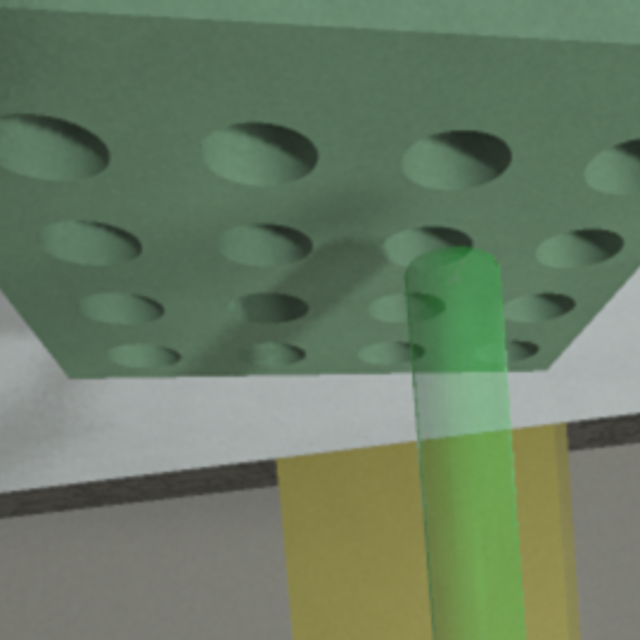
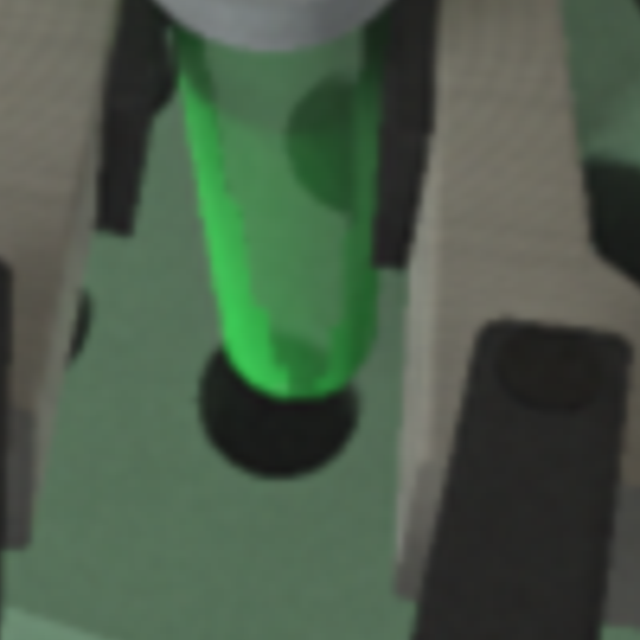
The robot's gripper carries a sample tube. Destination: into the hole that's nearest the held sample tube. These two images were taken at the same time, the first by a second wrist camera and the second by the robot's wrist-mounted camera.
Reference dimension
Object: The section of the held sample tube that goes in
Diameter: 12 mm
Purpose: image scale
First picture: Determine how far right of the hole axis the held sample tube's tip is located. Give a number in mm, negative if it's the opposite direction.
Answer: -1.6

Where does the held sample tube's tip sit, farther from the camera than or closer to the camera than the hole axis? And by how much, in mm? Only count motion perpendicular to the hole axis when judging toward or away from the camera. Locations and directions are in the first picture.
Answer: Farther, 3.4 mm

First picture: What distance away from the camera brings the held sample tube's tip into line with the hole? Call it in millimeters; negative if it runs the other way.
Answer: -3.4

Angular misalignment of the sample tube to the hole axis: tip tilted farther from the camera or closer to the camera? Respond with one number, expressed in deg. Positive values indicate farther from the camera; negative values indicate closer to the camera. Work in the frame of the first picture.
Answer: -1

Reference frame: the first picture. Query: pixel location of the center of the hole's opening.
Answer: [456, 161]

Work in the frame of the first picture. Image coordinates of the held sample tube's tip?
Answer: [451, 265]

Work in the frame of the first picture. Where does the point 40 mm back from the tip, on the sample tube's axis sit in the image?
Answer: [475, 585]

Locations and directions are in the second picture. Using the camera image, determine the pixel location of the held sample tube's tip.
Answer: [300, 324]

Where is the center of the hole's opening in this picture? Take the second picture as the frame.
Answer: [279, 398]

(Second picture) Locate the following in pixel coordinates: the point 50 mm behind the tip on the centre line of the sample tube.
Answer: [284, 83]

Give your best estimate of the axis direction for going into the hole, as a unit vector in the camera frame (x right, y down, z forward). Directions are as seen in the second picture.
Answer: [0.04, 0.37, 0.93]

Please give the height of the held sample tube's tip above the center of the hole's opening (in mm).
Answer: 10.6 mm

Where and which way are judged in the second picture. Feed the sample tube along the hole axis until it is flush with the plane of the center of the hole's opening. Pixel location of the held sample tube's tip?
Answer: [303, 359]

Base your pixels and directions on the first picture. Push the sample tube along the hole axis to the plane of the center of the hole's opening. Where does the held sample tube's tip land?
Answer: [445, 177]
